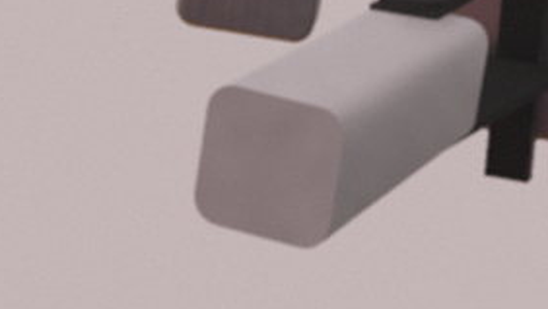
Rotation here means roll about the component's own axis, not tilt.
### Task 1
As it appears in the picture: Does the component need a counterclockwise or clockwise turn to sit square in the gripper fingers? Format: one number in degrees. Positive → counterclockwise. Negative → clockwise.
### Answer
4

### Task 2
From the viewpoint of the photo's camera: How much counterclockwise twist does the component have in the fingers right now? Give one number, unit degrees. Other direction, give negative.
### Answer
-4

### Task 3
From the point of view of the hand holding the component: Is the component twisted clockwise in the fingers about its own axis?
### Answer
No
